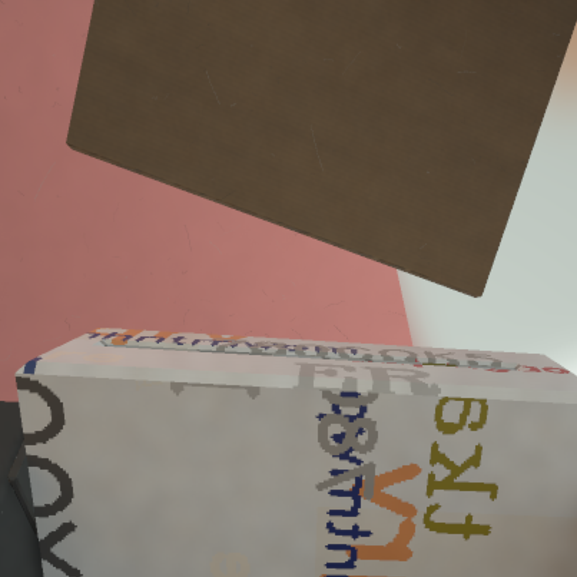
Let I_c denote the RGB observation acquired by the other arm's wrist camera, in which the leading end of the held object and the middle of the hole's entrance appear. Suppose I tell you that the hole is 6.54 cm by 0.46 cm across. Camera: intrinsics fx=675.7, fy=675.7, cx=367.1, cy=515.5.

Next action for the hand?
Tilt the held object's tail end 15 deg to the left and 9 deg nearer to the camera, pivoting on its leading end. Turn it 5 deg clockwise, as seen from its tail end. Move the held object 4.6 mm to the right and 4.2 mm nearer to the camera. Then push it straight in.
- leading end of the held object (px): [288, 228]
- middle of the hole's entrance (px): [315, 354]
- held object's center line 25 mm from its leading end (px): [337, 50]
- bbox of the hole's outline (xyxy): [97, 339, 522, 369]
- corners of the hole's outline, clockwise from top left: [97, 345], [106, 339], [515, 363], [522, 369]
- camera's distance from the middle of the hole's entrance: 11.0 cm
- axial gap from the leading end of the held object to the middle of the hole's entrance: 18.0 mm
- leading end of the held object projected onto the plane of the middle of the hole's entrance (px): [286, 348]
